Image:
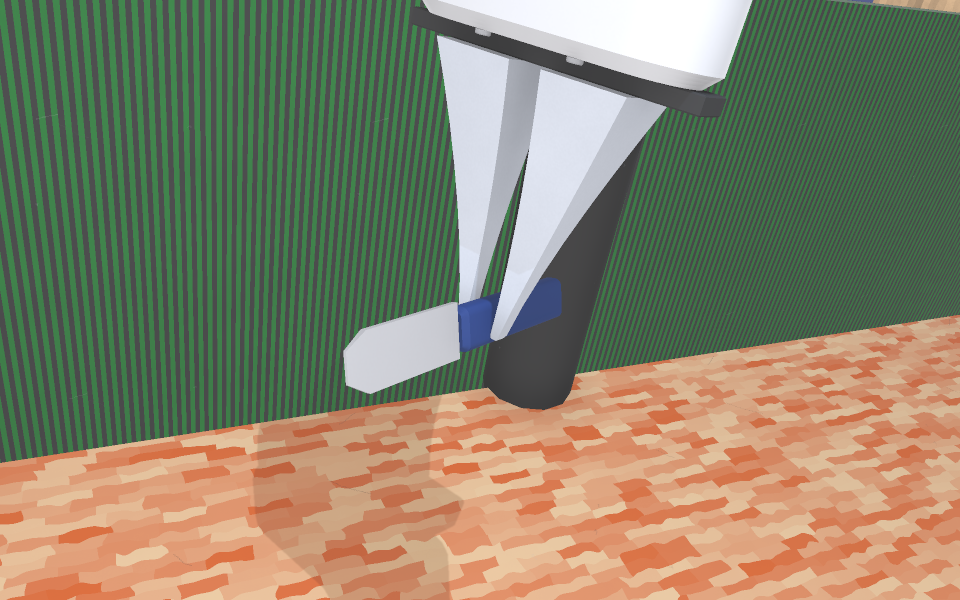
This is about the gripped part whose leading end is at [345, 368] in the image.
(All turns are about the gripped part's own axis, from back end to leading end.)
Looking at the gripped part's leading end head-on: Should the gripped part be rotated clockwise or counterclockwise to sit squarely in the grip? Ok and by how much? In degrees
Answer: Clockwise, 19°
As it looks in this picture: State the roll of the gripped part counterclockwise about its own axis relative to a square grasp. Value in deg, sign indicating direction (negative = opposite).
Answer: 19
